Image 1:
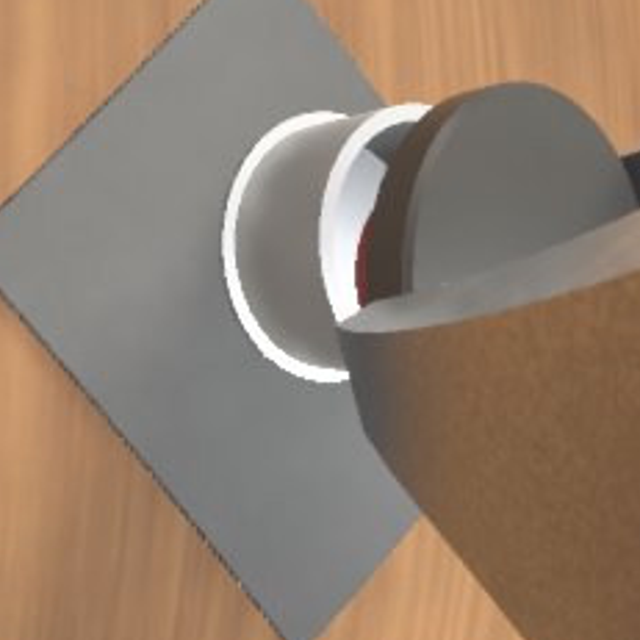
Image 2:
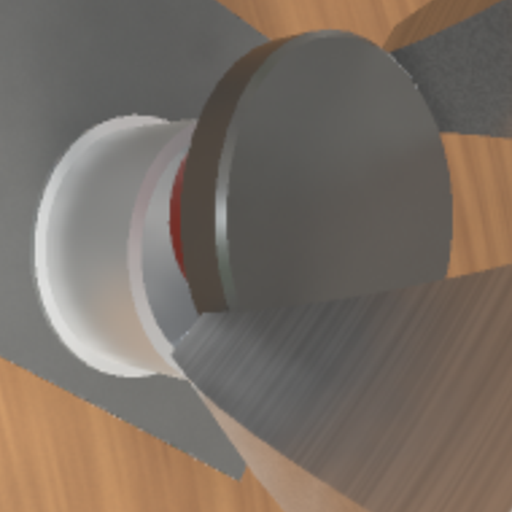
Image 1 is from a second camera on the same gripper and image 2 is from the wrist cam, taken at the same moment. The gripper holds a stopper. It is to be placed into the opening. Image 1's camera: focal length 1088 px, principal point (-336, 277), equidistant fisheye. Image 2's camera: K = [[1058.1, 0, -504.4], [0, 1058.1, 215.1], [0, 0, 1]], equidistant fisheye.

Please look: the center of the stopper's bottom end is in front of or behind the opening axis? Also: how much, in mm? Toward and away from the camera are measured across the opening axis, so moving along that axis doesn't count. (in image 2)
0 mm
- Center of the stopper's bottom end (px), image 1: (426, 275)
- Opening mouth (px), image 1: (425, 242)
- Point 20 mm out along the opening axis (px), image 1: (517, 237)
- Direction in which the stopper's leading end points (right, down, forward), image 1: [0.00, 0.00, 1.00]
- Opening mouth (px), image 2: (231, 250)
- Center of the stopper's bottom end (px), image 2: (238, 217)
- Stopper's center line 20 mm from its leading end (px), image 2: (330, 217)
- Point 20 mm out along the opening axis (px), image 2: (321, 255)
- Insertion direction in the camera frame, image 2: [0.00, 0.00, 1.00]
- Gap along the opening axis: 2 mm
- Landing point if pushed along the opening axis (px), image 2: (230, 217)
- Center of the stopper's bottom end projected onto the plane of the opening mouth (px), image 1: (418, 275)
